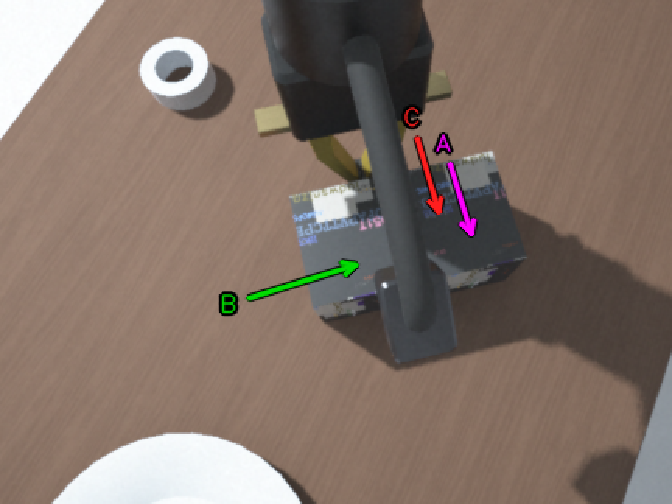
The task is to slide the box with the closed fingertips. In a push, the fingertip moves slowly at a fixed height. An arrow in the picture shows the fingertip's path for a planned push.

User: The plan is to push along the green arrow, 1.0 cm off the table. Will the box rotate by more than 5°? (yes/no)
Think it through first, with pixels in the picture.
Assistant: The push goes from [249, 298] to [355, 265].
In the picture, it goes mostly right.
The center of mass is at [404, 241]. Projected to the push's height, it's at [403, 249].
The push's line passes through the center of mass.
Pushing right, through the center of mass, slides it with almost no turn.
Answer: no
